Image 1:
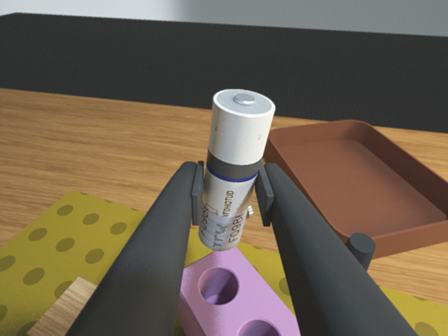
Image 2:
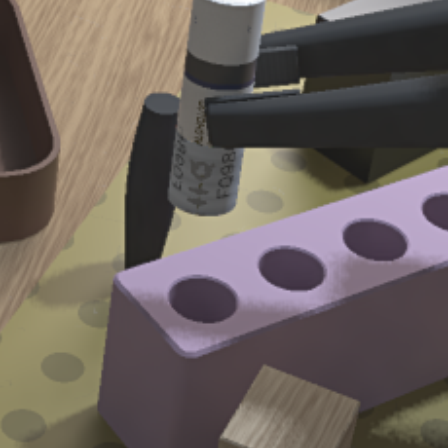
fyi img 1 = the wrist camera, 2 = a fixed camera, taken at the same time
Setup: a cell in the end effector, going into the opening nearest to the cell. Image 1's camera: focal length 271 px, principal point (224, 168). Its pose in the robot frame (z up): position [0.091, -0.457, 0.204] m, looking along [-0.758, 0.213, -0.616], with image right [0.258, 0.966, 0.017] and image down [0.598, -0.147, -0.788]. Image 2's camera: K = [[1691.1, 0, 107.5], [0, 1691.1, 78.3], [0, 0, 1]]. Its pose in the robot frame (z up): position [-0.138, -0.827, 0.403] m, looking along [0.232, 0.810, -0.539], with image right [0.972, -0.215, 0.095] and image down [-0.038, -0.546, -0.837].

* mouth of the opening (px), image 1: (218, 284)
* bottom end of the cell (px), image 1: (219, 233)
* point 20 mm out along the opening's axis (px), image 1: (219, 264)
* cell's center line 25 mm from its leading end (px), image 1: (226, 197)
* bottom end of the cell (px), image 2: (202, 199)
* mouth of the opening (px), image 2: (202, 298)
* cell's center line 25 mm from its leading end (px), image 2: (211, 127)
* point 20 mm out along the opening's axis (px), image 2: (210, 249)
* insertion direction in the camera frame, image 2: [-0.10, 0.84, 0.54]
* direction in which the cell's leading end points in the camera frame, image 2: [-0.09, 0.89, 0.44]
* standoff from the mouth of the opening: 38.7 mm
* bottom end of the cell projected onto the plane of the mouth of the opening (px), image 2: (186, 296)
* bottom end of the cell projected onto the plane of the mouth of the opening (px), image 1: (218, 276)
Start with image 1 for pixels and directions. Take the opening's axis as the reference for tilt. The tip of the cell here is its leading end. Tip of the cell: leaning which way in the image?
Left
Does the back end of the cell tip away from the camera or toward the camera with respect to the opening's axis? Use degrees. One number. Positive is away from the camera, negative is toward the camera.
+0.4
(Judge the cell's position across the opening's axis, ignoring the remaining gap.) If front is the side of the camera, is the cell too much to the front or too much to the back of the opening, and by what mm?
Too much to the back, 5.1 mm.
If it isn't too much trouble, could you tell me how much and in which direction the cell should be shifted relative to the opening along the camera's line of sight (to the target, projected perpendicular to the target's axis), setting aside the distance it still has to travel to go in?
5.1 mm toward the camera
